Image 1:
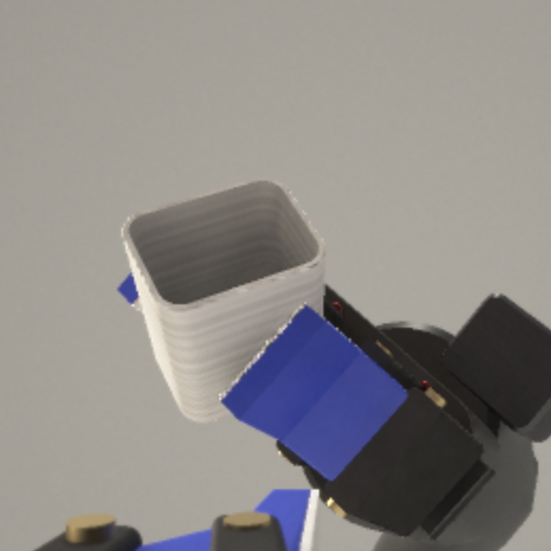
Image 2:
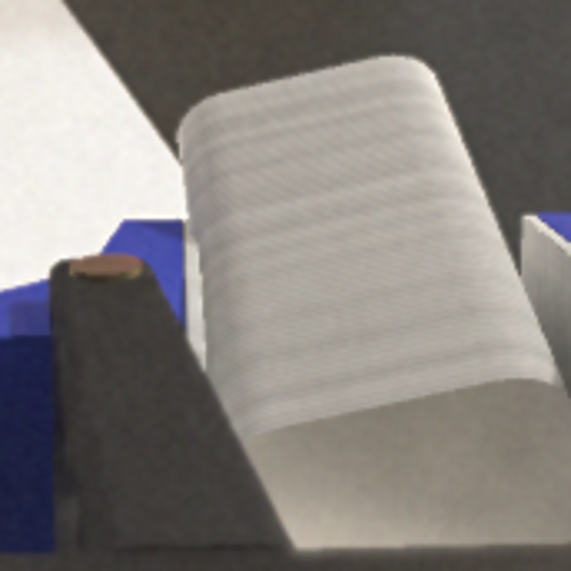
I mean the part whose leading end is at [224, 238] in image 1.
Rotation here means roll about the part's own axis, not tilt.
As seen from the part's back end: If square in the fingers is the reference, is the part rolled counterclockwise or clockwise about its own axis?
Counterclockwise
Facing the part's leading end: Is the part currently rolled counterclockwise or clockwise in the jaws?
Clockwise
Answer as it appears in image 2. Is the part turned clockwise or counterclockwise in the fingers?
Counterclockwise
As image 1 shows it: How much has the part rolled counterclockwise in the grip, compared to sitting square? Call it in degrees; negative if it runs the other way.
-12.8
